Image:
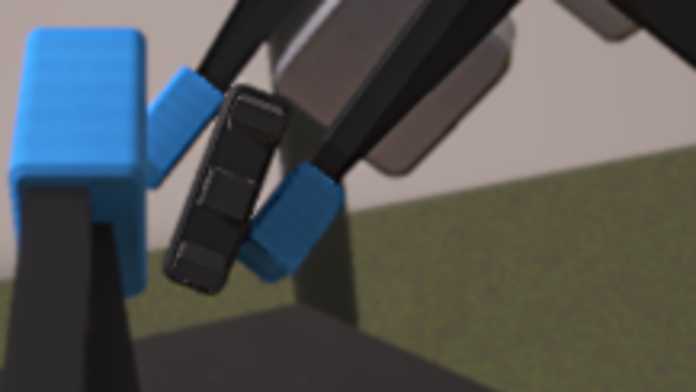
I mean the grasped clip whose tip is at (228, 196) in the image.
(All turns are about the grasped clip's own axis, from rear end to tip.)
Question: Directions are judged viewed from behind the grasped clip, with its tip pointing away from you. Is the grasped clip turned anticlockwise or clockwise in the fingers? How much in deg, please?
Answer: clockwise, 17.8°
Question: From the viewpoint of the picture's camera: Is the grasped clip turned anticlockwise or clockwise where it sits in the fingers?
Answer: anticlockwise
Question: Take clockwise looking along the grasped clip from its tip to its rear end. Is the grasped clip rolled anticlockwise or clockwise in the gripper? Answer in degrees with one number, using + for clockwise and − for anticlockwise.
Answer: -17.8
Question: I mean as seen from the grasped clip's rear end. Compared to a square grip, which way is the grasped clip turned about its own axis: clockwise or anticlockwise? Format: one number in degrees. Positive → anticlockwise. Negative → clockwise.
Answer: -17.8
